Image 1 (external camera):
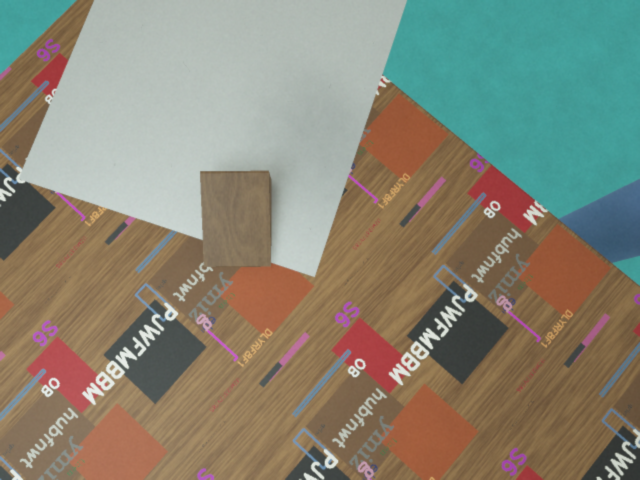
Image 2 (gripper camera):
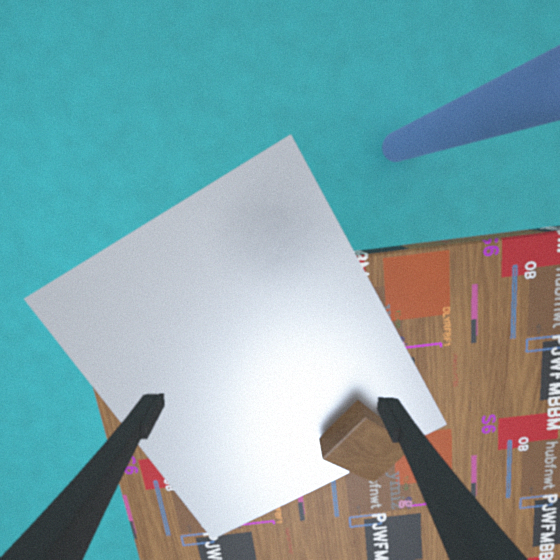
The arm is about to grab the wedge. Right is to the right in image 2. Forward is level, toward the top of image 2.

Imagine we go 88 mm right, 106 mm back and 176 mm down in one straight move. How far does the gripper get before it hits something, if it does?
All the way
